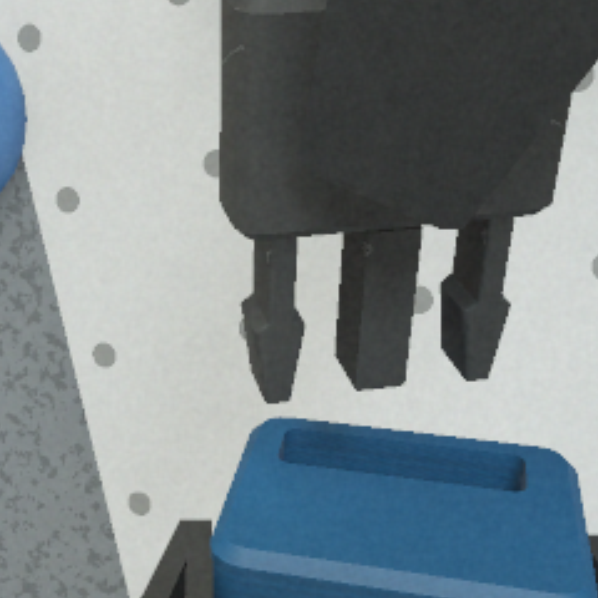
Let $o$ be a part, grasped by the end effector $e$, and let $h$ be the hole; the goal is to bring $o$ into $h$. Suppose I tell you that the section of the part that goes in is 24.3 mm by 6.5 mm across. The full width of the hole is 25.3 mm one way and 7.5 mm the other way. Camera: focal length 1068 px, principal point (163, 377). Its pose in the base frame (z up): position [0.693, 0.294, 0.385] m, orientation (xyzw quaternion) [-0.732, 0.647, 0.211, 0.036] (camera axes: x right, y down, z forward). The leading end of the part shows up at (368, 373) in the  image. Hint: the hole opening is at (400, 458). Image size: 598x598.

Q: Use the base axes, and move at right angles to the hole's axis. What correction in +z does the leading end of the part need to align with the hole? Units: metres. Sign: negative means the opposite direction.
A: -0.006
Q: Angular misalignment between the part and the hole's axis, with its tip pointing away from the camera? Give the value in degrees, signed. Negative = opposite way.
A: 6
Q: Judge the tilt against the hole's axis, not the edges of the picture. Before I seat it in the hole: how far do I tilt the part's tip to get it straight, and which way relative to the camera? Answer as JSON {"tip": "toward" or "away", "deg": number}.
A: {"tip": "toward", "deg": 6}
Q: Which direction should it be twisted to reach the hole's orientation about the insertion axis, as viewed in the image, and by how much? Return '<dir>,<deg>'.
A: clockwise,24
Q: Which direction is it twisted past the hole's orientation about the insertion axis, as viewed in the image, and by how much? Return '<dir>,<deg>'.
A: counterclockwise,24
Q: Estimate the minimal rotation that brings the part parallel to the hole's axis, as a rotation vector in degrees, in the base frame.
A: [0, 6, 1]
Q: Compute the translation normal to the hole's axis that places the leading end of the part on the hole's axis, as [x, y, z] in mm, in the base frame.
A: [1.3, -3.2, -6.1]
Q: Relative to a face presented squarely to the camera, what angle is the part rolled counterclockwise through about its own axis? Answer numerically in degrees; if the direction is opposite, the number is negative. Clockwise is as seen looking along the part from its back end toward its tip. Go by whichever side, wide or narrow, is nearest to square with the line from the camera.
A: 21
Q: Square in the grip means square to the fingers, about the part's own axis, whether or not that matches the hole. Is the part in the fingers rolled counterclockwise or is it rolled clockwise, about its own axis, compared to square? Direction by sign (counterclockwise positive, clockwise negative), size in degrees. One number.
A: 30
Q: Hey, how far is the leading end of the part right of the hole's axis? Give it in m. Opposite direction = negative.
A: -0.004
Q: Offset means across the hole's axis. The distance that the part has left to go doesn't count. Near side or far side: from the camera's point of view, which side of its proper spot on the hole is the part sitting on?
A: Near side
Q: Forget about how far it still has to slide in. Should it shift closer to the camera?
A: No
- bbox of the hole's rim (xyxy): [275, 427, 528, 493]
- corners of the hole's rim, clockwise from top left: (286, 427), (524, 455), (528, 493), (275, 461)
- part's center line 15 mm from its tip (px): (381, 230)
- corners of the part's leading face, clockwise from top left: (249, 368), (463, 345), (490, 379), (265, 404)
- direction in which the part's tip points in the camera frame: [0.02, 0.85, 0.53]
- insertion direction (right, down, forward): [0.00, 0.89, 0.45]
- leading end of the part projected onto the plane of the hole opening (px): (358, 482)
